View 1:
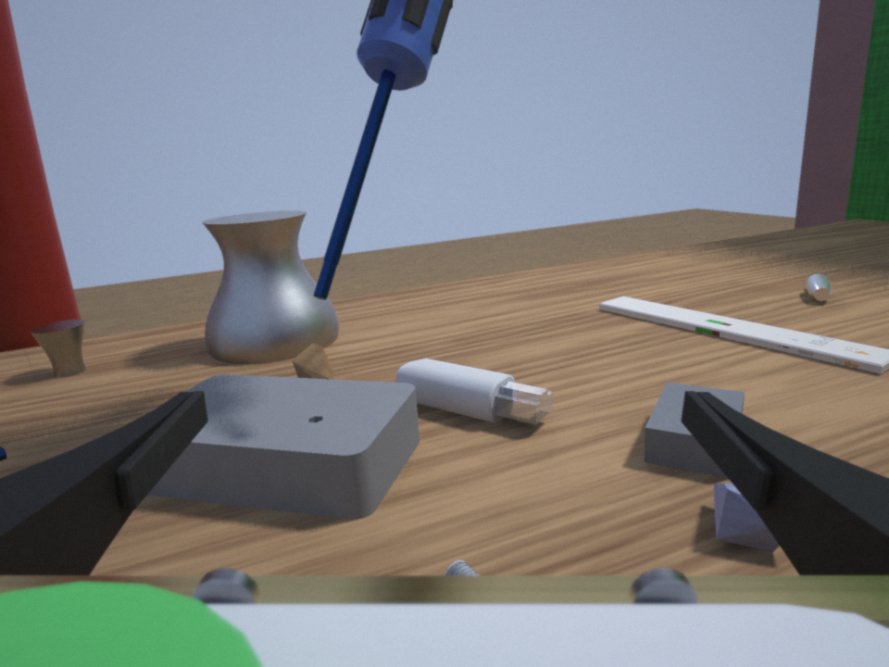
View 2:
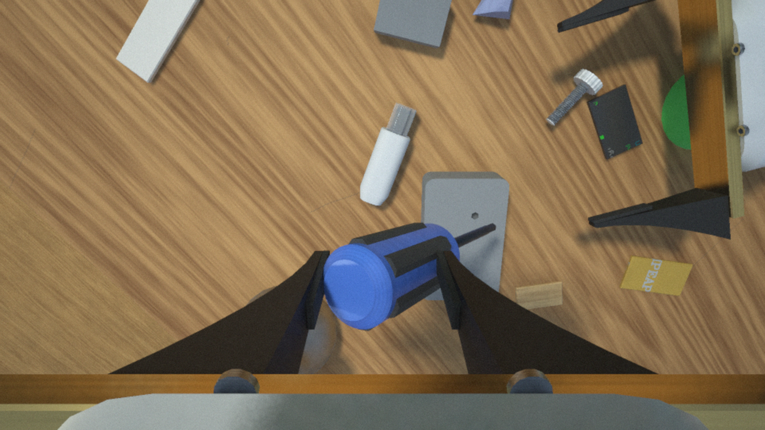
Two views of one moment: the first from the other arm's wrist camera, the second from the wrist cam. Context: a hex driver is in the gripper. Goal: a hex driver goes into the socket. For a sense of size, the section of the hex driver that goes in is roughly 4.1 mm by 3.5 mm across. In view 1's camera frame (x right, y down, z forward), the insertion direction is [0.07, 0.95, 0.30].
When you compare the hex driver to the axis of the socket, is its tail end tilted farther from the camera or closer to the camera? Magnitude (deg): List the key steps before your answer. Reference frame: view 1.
If it were straight, the hex driver would be seen about 77° from end-on
It's seen about 100° from end-on
Its tail end leans 100 - 77 = 23° farther from the camera, so its tip points closer to the camera
=> 23° farther
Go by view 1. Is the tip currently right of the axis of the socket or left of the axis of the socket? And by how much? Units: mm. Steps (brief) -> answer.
Tip at (319, 297), socket at (315, 419)
Gap along the axis ≈ 35.1 mm
Pushed straight in, it lands at (336, 420)
Its miss has a component of 20.3 px right
Scale that way ≈ 3.68 px/mm
Offset = 20.3 / 3.68 = 5.5 mm
=> 5.5 mm right
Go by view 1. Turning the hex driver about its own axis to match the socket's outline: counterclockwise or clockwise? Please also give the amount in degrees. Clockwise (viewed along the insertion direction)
Hard to tell from this view: probably between 22° clockwise and 7° counterclockwise. A closer look or another angle would help.
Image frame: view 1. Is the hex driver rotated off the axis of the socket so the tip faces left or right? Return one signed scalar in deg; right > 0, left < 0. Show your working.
Tip at (319, 297)
50 mm back along its center line: (373, 126)
If it were straight, that would be at (291, 90)
The difference has a component of 82.2 px right
At about 3.98 px/mm, that's 82.2 / 3.98 = 20.7 mm
Its tail end leans asin(20.7 / 50) = 24° that way, so its tip points left
=> -24
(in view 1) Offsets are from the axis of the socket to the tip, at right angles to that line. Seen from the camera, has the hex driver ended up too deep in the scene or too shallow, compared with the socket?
Too shallow
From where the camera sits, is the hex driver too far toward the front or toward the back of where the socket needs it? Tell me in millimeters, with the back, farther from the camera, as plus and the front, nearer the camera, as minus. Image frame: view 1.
-3.2 mm
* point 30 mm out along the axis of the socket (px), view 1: (300, 316)
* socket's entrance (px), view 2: (475, 215)
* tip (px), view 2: (492, 227)
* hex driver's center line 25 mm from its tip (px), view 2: (474, 234)
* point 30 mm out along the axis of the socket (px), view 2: (488, 235)
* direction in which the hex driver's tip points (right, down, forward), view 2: [0.52, -0.10, 0.85]
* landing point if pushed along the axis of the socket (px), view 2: (475, 205)
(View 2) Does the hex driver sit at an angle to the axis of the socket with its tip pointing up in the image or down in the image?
down
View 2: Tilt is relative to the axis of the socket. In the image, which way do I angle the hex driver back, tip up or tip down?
Tip up
